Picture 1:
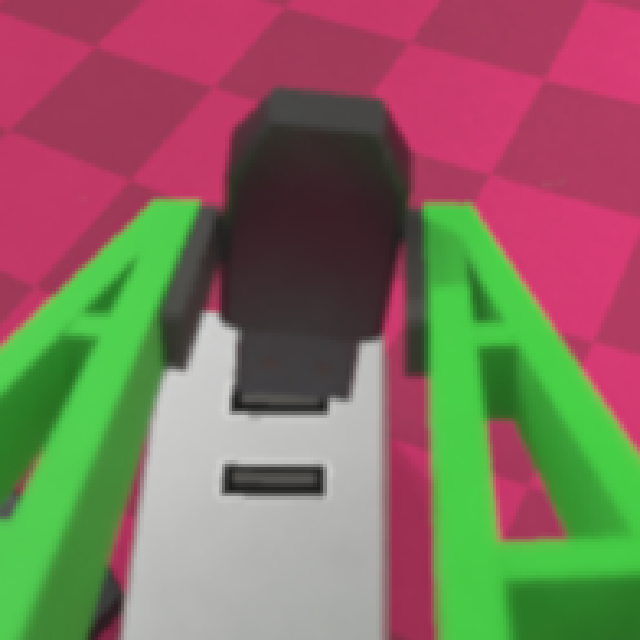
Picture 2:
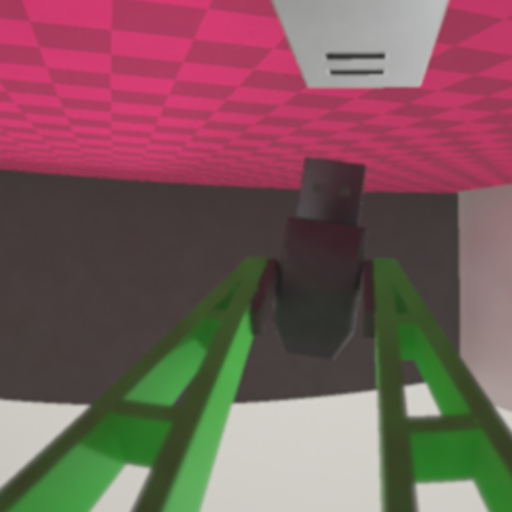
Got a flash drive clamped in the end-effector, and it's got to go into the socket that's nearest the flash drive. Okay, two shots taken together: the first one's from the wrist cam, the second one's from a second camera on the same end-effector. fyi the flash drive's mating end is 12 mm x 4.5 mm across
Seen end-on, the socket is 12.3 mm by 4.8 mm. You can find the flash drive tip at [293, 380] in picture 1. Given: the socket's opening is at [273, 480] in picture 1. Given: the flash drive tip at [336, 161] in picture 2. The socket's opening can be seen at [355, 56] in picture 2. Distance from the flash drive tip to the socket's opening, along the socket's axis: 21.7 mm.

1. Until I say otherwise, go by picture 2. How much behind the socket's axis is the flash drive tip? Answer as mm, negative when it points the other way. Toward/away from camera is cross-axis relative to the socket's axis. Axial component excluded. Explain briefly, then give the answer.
Picture 2: tip at [336, 161], socket at [355, 56]
Picture 1: tip at [293, 380], socket at [273, 480]
Let g be the gap along the axis, d the offset away from picture 2's camera, and s the offset to the right in picture 2
s ≈ -3.9 mm
In picture 2 it looks 20.5 mm out along the axis: 0.95 g + 0.31 d + 0.01 s = 20.5
In picture 1 it looks 10.1 mm out along the axis: 0.52 g + 0.83 d + 0.2 s = 10.1
Solving: g = 21.8 mm, d = -0.5 mm
So: -0.5
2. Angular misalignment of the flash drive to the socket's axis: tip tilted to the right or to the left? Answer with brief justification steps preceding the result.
Tip at [336, 161]
30 mm back along its center line: [315, 313]
If it were straight, that would be at [336, 315]
The difference has a component of 21.5 px to the left
At about 5.22 px/mm, that's 21.5 / 5.22 = 4.1 mm
Its tail end leans asin(4.1 / 30) = 8° that way, so its tip points to the right
So: right
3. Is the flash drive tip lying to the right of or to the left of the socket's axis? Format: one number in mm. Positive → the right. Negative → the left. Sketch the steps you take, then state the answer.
Tip at [336, 161], socket at [355, 56]
Gap along the axis ≈ 21.7 mm
Pushed straight in, it lands at [336, 55]
Its miss has a component of 19.1 px to the left
Scale that way ≈ 4.91 px/mm
Offset = 19.1 / 4.91 = 3.9 mm
So: -3.9
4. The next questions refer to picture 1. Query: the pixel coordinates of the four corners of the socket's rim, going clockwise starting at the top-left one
[222, 462], [327, 464], [326, 498], [219, 496]
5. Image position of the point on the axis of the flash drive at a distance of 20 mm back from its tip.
[308, 255]
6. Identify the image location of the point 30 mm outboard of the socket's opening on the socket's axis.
[248, 326]
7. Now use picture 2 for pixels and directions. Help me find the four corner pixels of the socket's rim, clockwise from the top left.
[324, 52], [386, 52], [385, 59], [326, 59]
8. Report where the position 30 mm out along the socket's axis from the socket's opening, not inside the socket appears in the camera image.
[356, 204]
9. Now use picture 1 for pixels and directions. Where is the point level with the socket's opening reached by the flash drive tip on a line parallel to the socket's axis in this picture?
[306, 485]
